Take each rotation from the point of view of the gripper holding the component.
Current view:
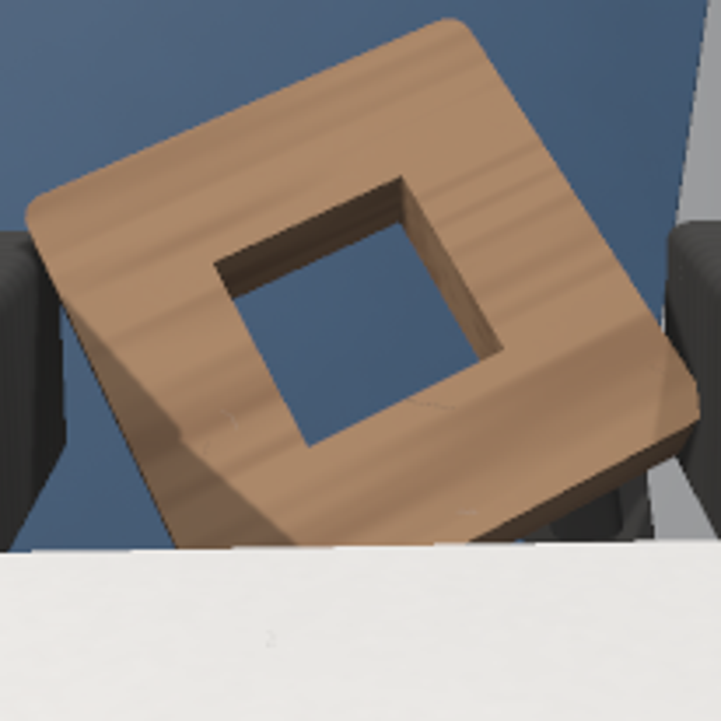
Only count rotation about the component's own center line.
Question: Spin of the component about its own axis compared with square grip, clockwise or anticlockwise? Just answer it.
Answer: anticlockwise

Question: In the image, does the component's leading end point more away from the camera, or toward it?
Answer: away
